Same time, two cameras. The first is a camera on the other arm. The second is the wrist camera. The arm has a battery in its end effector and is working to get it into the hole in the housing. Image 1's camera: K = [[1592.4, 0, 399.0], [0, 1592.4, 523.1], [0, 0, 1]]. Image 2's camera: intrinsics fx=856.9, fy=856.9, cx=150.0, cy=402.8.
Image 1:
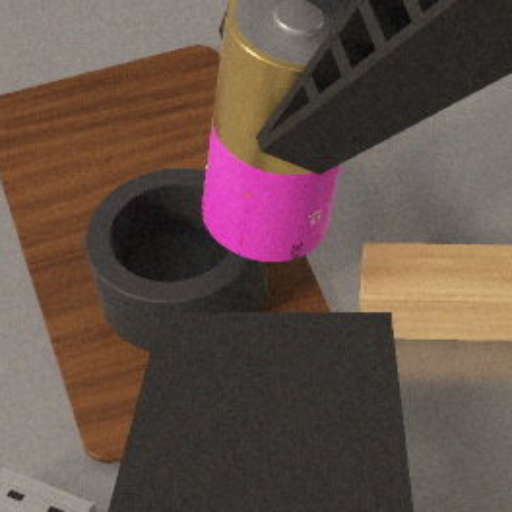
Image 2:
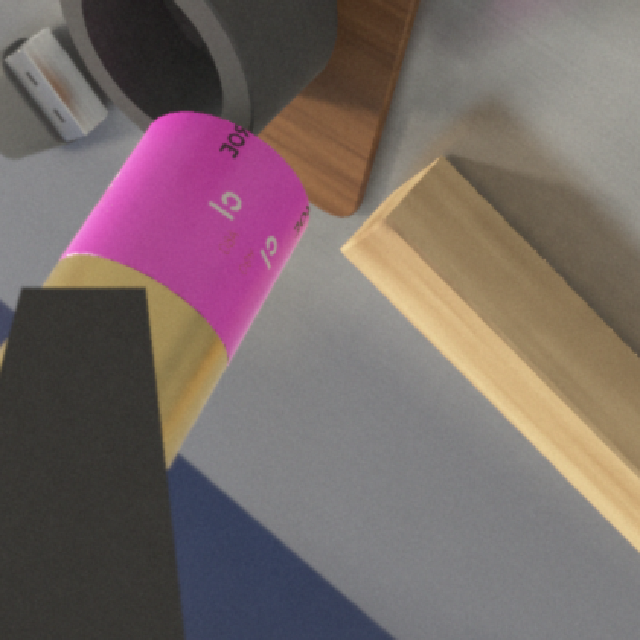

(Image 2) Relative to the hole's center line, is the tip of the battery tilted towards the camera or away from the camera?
away
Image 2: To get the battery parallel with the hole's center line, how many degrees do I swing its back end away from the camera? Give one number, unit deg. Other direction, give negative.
5
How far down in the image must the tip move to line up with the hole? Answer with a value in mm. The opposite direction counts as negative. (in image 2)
-19.6
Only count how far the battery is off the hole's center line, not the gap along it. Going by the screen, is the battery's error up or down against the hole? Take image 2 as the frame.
The error is down on the screen.
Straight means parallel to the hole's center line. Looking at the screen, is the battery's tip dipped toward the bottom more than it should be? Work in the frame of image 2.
No
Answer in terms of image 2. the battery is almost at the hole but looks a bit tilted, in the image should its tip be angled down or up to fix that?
its tip should be angled down.
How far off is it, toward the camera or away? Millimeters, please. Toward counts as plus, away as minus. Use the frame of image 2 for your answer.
+2.9 mm
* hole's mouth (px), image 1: [172, 232]
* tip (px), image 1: [264, 216]
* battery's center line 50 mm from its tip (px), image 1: [298, 20]
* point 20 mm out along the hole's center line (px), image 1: [159, 165]
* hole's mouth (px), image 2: [150, 56]
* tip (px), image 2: [226, 181]
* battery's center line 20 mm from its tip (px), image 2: [156, 292]
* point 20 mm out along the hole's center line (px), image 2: [52, 146]
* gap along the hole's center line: 5.5 mm
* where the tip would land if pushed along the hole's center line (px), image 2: [250, 156]
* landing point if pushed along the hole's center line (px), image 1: [267, 233]
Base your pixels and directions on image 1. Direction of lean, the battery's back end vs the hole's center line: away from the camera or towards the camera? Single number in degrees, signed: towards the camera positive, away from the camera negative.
-1
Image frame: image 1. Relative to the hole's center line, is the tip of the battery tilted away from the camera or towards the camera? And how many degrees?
towards, 1 deg
